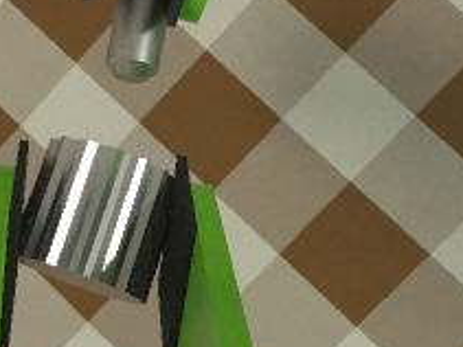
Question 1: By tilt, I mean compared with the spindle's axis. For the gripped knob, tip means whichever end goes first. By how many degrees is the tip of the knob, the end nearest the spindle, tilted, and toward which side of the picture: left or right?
8° to the right
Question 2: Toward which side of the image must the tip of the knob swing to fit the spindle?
Left
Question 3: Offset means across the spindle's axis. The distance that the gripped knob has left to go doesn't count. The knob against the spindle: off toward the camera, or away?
away
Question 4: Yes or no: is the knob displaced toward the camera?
No
